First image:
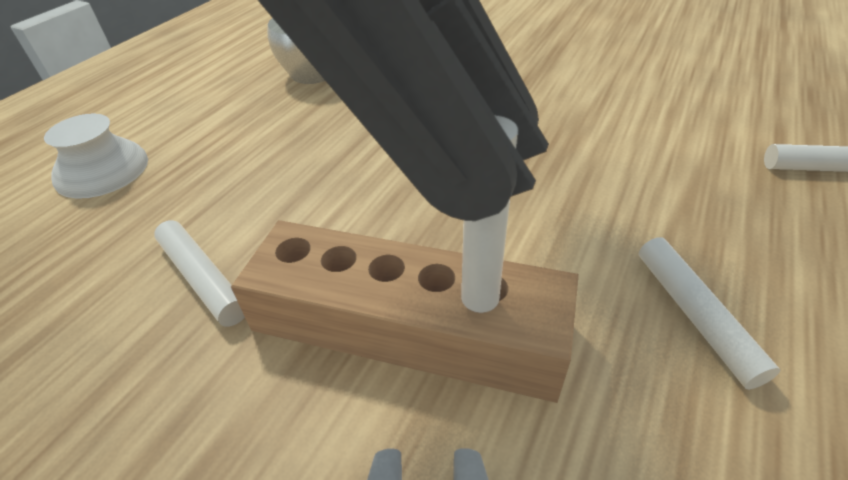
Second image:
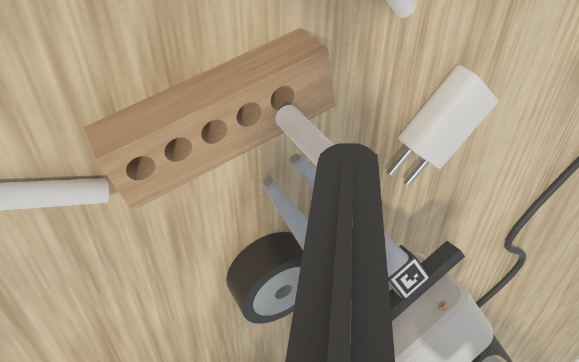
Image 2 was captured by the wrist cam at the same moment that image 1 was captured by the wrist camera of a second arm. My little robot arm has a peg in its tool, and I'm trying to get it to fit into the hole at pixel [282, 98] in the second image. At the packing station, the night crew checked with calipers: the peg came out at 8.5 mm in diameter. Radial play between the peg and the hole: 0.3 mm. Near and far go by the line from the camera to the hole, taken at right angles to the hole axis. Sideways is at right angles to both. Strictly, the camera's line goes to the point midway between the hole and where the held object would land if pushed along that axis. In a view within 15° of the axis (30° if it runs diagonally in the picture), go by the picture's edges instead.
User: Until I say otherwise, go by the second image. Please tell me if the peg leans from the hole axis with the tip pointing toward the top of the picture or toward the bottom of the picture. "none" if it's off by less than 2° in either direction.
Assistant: none
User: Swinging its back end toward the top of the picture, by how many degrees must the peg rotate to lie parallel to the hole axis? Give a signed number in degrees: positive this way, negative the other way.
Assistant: 0
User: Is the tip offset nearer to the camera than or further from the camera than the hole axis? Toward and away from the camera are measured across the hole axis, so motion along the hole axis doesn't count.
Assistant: further
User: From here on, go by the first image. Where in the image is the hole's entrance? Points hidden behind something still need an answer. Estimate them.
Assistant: [489, 287]
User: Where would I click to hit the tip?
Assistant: [480, 297]
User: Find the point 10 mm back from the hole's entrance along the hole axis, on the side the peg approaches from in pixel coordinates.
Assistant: [491, 258]
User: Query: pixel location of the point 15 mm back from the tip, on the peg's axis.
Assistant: [483, 251]
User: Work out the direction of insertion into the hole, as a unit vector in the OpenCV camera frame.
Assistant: [0.04, 0.71, 0.70]
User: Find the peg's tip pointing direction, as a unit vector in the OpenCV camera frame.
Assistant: [0.04, 0.71, 0.70]
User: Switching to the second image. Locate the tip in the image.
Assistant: [286, 115]
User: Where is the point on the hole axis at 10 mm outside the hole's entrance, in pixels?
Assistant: [297, 112]
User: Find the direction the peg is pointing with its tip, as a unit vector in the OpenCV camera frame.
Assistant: [-0.50, -0.58, 0.65]
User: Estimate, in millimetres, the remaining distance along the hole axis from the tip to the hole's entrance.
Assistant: 2.7 mm
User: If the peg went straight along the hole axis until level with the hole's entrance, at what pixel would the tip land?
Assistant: [282, 112]
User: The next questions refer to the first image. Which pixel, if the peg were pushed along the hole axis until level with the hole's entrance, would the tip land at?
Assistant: [479, 304]
